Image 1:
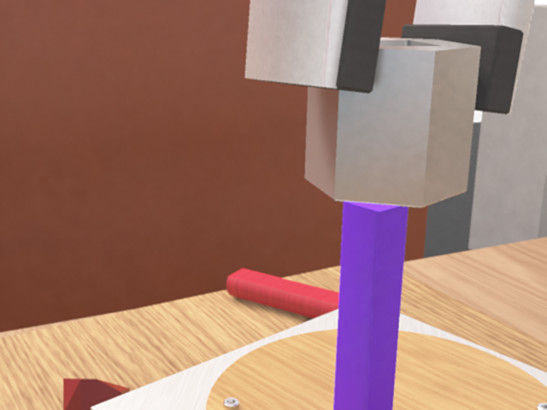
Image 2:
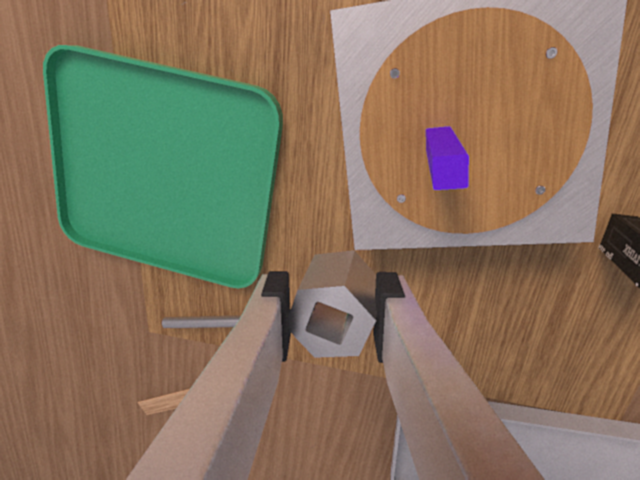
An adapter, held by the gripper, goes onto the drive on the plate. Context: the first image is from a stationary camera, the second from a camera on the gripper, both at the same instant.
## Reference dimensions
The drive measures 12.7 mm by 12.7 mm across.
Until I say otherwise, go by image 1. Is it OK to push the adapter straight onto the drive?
No. Turn the adapter 26° anticlockwise, as seen from its back end. Shift the adapter 2 mm to the left and 55 mm away from the viewer. Then slide it straight on.
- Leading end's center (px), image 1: (383, 185)
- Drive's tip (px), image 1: (376, 202)
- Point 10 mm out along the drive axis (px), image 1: (378, 165)
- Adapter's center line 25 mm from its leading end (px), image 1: (392, 52)
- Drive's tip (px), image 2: (450, 172)
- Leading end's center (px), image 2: (341, 283)
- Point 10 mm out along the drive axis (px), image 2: (453, 179)
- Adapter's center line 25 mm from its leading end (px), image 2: (329, 320)
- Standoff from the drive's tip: 19 mm
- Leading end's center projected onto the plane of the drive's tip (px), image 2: (347, 261)
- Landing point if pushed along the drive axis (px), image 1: (377, 278)
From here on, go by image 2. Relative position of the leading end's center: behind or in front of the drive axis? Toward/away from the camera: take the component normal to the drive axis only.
Behind
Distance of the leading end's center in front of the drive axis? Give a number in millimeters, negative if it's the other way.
-41
